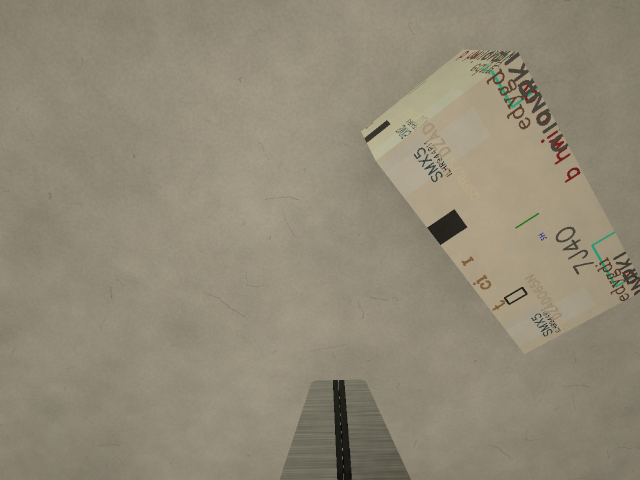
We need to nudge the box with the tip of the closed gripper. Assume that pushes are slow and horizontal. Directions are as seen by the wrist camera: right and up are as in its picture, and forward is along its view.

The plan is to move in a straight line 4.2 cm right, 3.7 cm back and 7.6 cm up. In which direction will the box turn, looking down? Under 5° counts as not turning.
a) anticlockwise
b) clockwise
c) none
b

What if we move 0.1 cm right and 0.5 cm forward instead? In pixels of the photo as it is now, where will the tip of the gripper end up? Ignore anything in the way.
(341, 379)

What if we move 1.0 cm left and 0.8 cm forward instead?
(308, 374)

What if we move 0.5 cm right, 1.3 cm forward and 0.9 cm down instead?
(349, 395)

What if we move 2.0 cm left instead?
(277, 383)
